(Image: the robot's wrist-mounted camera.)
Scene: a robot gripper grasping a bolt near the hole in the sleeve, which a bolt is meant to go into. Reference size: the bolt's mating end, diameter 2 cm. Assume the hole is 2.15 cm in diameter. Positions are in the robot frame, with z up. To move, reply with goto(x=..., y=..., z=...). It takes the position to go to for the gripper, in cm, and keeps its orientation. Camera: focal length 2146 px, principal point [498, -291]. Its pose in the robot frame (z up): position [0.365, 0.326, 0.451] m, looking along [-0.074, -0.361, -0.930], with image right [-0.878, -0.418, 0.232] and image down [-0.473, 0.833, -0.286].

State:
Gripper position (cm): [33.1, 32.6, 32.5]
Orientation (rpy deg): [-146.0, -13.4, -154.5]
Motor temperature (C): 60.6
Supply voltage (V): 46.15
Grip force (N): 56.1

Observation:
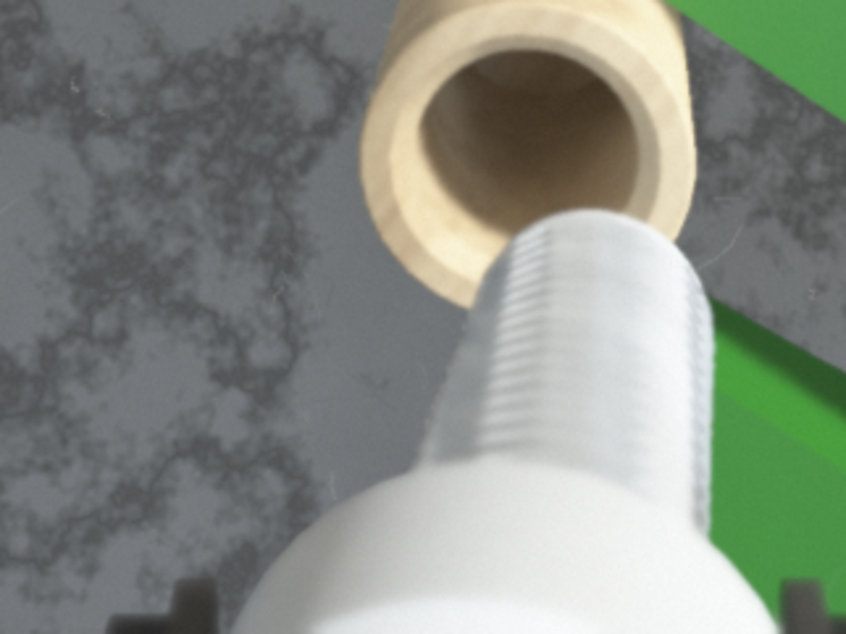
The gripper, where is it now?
[33.1, 32.6, 32.5]

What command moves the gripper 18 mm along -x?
goto(x=31.3, y=32.6, z=32.5)
